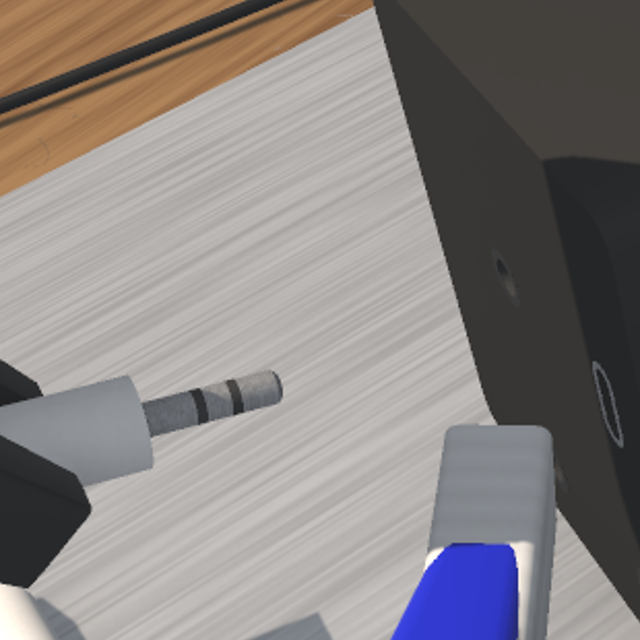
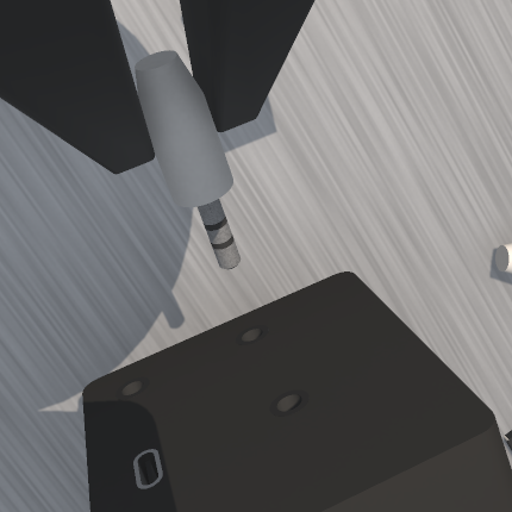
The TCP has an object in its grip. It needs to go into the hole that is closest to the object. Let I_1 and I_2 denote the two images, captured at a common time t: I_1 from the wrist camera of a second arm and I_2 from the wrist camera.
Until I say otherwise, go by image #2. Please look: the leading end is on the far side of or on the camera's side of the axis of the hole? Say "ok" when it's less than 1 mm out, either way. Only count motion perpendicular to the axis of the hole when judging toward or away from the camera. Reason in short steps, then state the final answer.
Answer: Image #2: leading end at [230, 264], hole at [289, 403]
Image #1: leading end at [279, 385], hole at [506, 277]
Let g be the gap along the axis, d the offset away from image #2's camera, and s the offset to the right in image #2
s ≈ -0.9 mm
In image #2 it looks 22.0 mm out along the axis: 0.85 g + 0.52 d = 22.0
In image #1 it looks 0.8 mm across the axis (down is positive): 0.74 d - 0.67 s = 0.8
Solving: g = 25.7 mm, d = 0.3 mm
Answer: ok
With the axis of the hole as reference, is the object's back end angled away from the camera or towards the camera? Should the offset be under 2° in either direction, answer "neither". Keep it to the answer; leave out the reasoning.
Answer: Towards
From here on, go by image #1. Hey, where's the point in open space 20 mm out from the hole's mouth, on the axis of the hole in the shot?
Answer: [327, 355]
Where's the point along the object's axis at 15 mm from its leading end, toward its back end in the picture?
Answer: [128, 424]
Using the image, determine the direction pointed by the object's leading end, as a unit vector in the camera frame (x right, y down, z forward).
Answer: [0.88, -0.24, 0.40]
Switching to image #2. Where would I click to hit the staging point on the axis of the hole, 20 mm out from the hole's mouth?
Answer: [248, 294]
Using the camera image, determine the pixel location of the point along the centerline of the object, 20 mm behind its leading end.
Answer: [190, 154]
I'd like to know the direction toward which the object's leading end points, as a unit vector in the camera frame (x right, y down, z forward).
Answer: [0.28, 0.87, 0.42]
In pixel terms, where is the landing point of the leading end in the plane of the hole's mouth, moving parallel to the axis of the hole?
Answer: [284, 404]
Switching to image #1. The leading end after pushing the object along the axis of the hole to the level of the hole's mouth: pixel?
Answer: [510, 284]
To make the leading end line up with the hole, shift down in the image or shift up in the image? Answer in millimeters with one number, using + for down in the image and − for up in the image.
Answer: -0.8
